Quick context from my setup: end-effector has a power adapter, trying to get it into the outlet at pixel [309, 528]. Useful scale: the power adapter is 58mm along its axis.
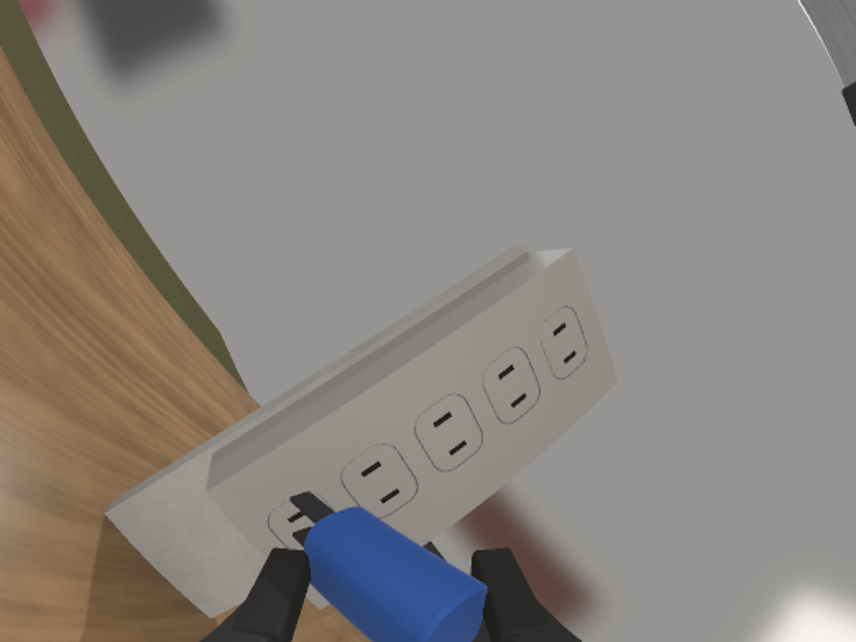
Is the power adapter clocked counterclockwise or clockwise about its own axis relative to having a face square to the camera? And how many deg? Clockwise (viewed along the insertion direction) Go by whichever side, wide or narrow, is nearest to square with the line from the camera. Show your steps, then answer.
Across its tip, its midline runs from x=290, y=516 to x=309, y=510
Square to the camera, that would run from x=292, y=521 to x=307, y=506
So it's rolled about 35° clockwise
Answer: clockwise, 35 degrees
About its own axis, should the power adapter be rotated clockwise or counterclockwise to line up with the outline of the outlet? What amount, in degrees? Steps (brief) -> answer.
Across its tip, its midline runs from x=290, y=516 to x=309, y=510
Matched to the outlet, that would run from x=292, y=520 to x=307, y=506
So it's rolled about 31° clockwise
Answer: counterclockwise, 31 degrees
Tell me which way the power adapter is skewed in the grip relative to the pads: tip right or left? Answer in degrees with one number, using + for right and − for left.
-42
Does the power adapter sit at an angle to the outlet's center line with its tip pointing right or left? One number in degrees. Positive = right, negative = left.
-22
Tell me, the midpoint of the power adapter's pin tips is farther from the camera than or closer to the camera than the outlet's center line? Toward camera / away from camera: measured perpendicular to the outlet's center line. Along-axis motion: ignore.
closer
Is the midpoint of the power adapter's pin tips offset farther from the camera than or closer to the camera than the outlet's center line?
closer
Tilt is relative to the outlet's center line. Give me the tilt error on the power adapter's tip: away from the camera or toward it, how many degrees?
Toward the camera, 8°
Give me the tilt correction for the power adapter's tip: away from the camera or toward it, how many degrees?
Away from the camera, 8°
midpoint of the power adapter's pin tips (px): x=299, y=513
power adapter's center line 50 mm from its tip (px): x=427, y=616
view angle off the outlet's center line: 34 degrees
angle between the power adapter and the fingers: 43 degrees
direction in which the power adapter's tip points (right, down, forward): [-0.67, -0.13, 0.73]
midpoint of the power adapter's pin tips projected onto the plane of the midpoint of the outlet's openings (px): x=295, y=497
